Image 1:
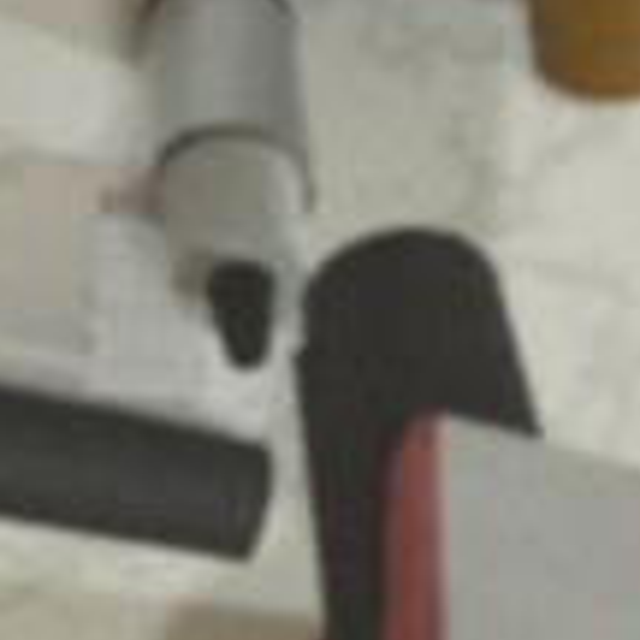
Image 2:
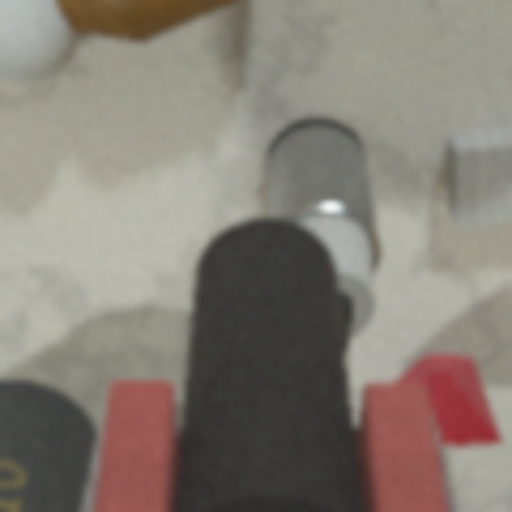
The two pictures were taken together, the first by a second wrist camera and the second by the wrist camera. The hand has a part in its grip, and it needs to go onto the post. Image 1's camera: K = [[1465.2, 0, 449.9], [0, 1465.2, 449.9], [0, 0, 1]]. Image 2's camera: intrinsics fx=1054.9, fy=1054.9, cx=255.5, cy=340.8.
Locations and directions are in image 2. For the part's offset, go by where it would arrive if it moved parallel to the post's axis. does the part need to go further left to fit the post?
no

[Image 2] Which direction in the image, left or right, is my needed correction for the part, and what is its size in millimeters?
Right, 9 mm

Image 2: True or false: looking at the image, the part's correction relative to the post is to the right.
True

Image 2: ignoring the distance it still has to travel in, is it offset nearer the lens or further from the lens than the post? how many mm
nearer the lens, 14 mm
